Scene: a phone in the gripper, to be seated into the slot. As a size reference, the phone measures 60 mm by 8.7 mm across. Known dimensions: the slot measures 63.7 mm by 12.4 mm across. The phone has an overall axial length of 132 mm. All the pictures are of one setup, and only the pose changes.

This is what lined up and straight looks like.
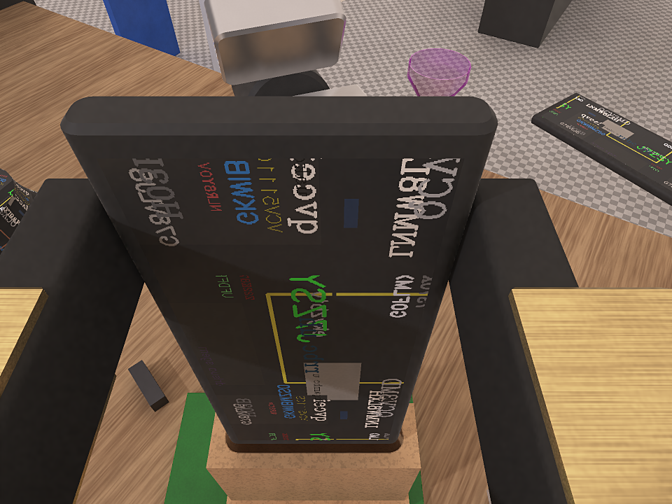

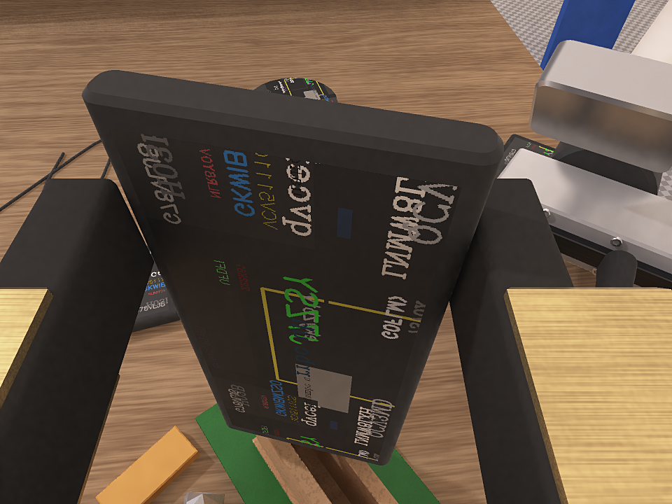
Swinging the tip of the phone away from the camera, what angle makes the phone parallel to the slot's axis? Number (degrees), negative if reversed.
+0.3
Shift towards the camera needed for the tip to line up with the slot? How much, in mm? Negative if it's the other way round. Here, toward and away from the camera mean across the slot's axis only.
+7.0
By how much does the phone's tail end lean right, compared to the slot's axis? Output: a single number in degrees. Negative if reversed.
+0.9
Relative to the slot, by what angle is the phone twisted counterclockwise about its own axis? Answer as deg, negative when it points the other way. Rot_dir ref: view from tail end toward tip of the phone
+38.9
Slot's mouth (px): (323, 459)

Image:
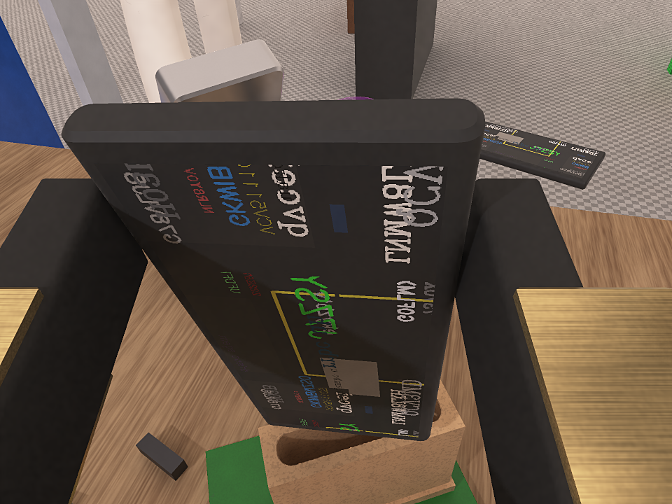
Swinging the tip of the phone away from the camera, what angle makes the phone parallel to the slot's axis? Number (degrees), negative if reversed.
-10.6
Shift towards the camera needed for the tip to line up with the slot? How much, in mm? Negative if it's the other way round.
-1.7
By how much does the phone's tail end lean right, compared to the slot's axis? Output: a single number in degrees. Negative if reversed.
-3.8
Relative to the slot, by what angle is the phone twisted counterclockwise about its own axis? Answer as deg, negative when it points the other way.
-24.7
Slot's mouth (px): (360, 427)

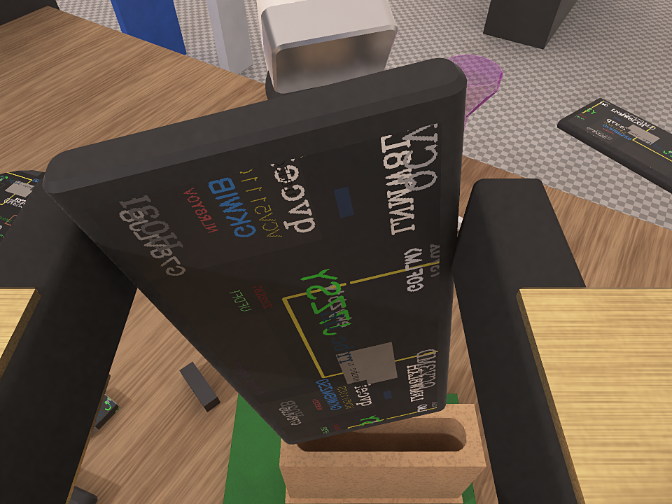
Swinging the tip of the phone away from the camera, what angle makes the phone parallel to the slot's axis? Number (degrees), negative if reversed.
-4.8
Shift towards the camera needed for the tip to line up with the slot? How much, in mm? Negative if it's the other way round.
+1.3
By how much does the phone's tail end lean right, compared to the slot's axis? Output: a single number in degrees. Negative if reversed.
-8.8
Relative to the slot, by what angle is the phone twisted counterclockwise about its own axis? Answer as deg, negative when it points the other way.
+9.4
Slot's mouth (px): (380, 434)

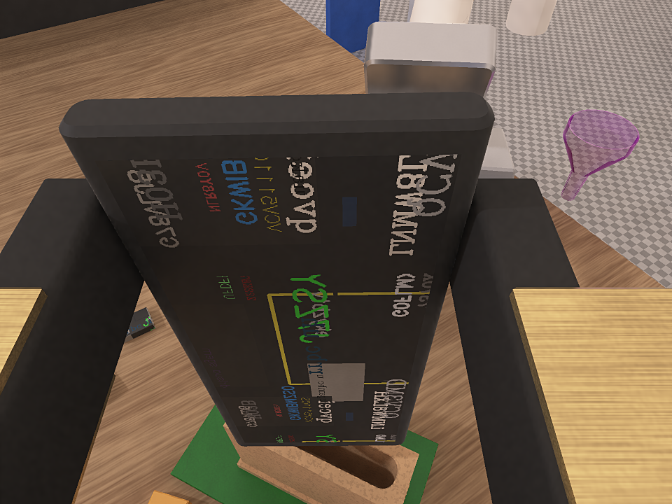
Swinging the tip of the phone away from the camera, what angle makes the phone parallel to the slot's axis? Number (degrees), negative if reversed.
+0.5
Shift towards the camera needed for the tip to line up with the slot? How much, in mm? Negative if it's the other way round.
-3.8
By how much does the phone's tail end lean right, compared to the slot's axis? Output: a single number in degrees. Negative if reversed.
-1.2
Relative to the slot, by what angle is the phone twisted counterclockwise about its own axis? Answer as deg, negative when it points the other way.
+25.1
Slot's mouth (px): (319, 439)

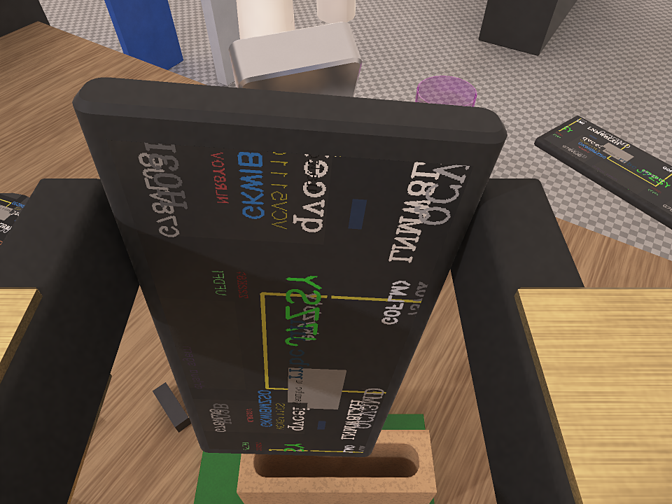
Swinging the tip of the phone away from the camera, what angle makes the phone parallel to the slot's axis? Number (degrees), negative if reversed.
+1.0
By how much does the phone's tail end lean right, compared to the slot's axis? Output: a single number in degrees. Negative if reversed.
+5.3
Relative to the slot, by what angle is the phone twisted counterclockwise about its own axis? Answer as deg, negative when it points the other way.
0.0
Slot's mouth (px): (336, 459)

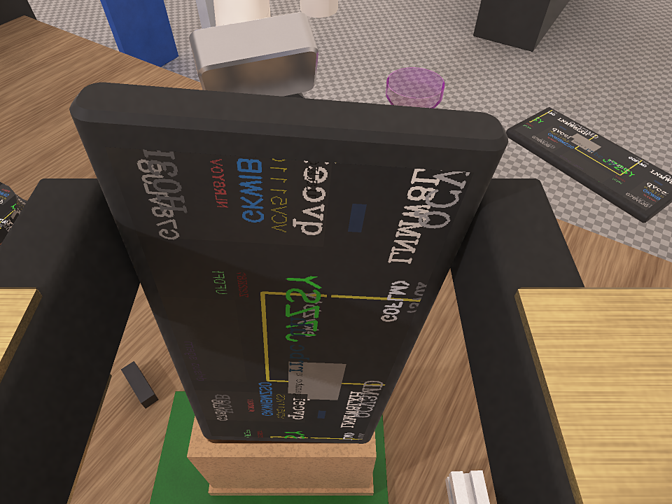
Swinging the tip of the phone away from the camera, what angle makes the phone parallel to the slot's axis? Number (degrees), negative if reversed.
-1.9
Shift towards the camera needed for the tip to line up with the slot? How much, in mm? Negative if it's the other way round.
-9.5
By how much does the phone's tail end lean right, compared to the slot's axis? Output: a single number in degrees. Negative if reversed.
+4.7
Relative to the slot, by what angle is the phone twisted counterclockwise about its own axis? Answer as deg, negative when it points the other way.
0.0
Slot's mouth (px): (283, 427)

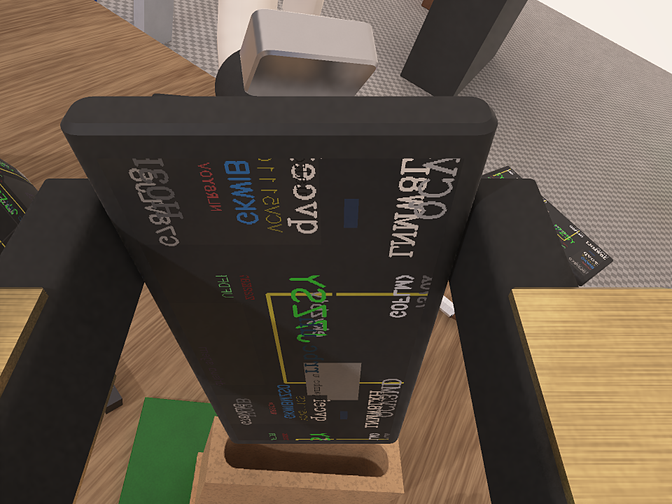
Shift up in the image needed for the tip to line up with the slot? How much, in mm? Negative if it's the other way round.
-3.2
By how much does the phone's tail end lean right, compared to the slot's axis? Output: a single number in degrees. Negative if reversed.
-17.7
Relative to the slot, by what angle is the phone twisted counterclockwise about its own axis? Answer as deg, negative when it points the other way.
-1.4
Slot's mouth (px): (310, 455)
